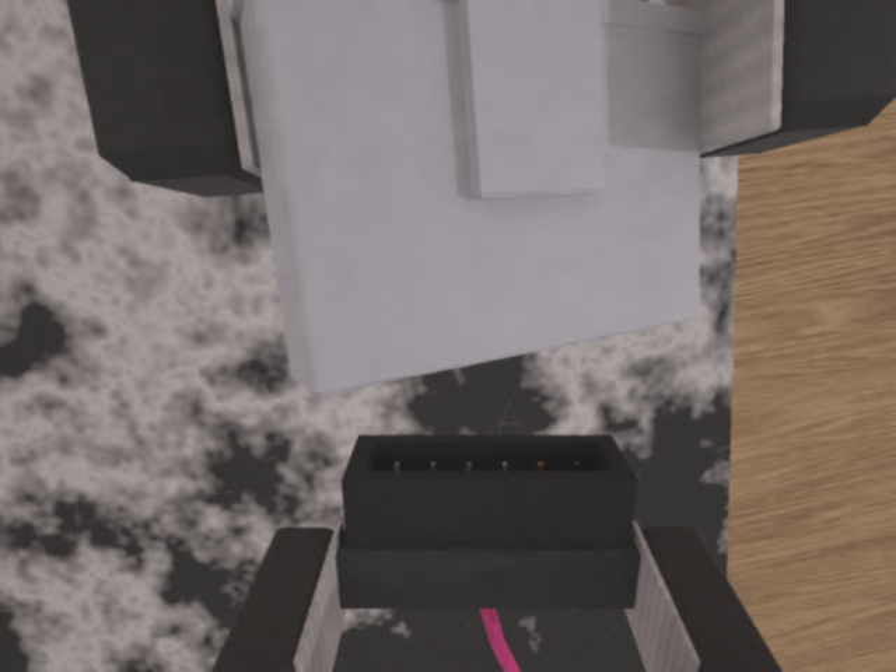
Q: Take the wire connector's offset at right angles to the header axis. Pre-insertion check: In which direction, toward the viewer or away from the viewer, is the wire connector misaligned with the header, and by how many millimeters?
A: Toward the viewer, 31.6 mm
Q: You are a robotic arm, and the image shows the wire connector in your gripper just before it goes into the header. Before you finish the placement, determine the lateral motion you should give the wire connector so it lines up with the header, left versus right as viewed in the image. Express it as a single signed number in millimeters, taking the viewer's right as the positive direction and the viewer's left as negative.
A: -3.2 mm
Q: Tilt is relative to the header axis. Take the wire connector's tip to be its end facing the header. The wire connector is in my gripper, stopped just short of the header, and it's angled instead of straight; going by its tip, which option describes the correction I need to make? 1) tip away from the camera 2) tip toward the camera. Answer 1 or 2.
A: 1
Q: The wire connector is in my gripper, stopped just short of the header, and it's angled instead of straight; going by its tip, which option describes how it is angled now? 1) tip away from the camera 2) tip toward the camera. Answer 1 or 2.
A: 2
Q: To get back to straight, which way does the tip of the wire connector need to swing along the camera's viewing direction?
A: Away from the camera
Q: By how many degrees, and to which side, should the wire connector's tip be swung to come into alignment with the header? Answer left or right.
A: 5 degrees, left
